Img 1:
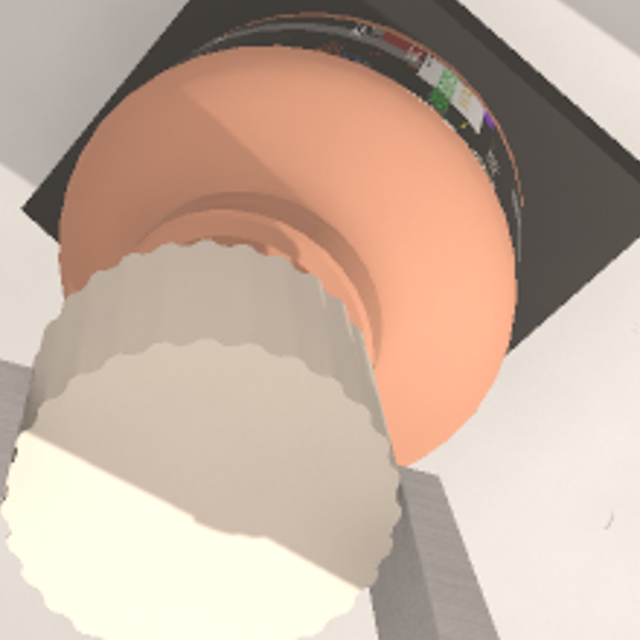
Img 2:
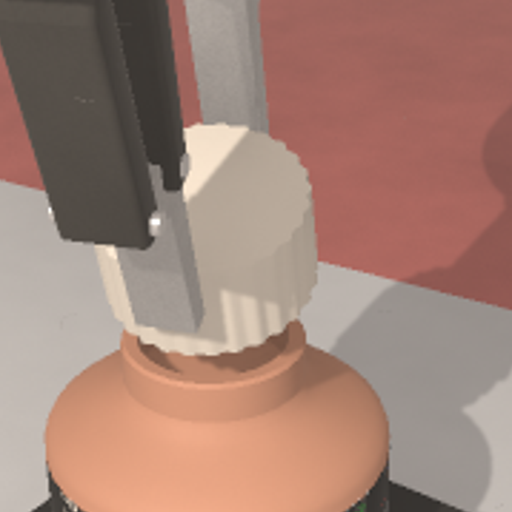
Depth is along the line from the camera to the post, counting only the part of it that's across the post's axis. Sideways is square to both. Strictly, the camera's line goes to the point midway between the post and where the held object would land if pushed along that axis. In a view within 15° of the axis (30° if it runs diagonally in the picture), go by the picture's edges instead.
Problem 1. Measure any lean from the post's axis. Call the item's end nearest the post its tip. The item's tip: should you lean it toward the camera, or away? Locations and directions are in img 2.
toward
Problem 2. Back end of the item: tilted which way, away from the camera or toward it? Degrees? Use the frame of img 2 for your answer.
Toward the camera, 17°
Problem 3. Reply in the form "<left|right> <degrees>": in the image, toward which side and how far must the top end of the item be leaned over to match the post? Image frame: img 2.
right 5
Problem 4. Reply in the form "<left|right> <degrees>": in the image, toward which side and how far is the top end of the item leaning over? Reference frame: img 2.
left 5
